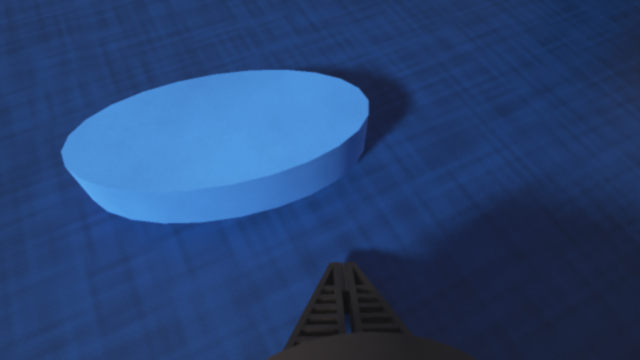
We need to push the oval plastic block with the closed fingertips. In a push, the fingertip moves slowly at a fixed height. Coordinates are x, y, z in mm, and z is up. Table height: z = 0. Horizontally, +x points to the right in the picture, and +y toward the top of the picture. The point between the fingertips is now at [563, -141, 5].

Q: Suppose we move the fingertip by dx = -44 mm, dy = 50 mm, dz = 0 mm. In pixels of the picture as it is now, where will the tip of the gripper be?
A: [240, 166]

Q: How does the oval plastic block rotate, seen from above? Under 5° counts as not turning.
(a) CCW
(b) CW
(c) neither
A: c

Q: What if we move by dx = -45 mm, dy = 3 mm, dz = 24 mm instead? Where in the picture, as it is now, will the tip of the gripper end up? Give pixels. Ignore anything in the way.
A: [213, 239]

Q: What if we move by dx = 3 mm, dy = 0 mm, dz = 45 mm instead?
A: [357, 217]
